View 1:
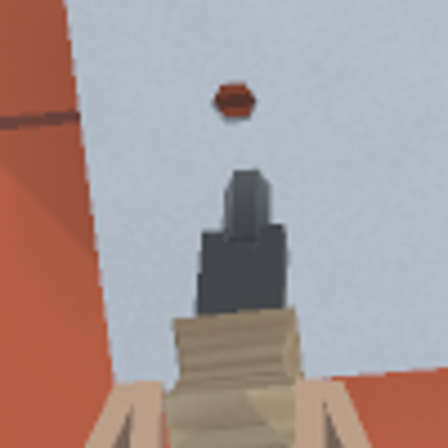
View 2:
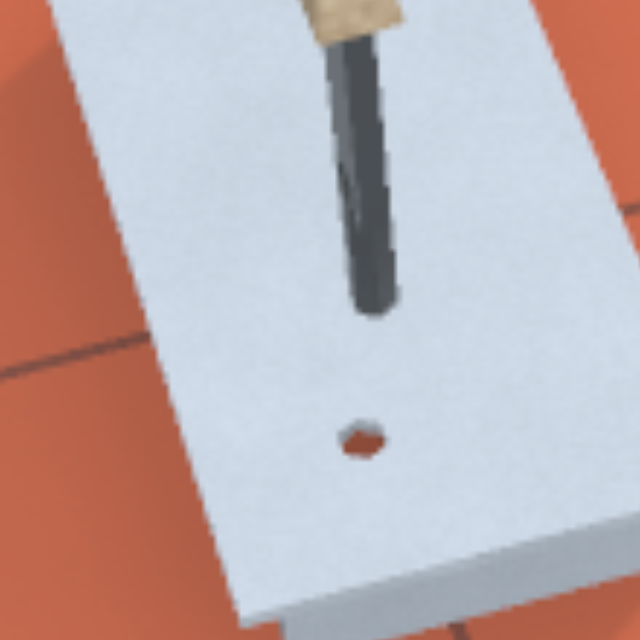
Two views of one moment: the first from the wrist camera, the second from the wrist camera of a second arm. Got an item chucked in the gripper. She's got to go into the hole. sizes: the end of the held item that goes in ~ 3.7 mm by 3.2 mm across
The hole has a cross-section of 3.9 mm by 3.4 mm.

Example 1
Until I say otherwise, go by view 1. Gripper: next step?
Shift the item 0.16 cm left and 0.20 cm towards the camera. Then slide it straight in.
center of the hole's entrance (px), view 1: (234, 103)
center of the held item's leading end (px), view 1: (248, 188)
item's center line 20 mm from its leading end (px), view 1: (242, 284)
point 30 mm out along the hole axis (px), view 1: (224, 233)
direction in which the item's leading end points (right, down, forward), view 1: [0.01, -0.34, 0.94]
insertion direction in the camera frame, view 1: [0.01, -0.34, 0.94]
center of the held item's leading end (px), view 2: (374, 300)
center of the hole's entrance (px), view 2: (362, 439)
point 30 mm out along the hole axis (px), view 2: (334, 183)
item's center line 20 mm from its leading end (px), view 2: (356, 116)
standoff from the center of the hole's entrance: 1.47 cm
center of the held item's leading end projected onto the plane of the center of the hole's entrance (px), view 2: (386, 419)
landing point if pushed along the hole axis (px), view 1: (251, 126)
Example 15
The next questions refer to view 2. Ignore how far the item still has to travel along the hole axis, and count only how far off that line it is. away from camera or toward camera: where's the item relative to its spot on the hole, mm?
away from camera, 1.6 mm
